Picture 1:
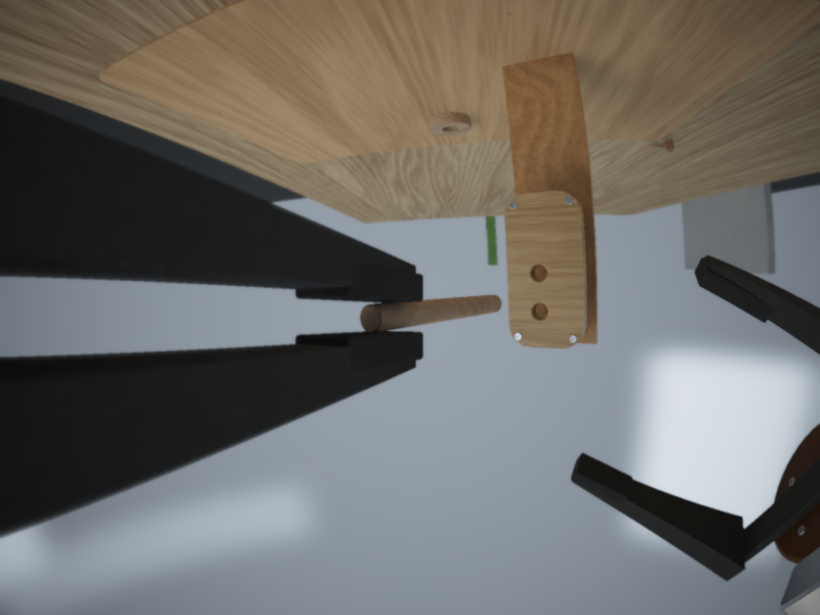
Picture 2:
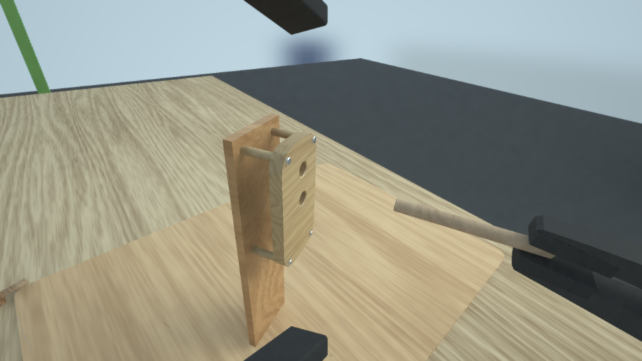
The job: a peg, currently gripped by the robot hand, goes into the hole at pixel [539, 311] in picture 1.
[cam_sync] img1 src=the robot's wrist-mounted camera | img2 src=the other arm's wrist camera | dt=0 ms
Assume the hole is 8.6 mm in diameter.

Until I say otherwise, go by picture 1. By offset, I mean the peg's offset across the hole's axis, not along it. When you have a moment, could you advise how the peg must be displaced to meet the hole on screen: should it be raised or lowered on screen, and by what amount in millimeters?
Lowered, 10.0 mm

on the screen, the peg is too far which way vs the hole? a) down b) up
b

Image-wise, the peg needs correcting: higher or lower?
Lower

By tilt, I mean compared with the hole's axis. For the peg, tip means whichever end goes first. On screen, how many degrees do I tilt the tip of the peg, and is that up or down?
3°, up

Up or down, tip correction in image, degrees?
Up 3°

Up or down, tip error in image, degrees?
Down 3°
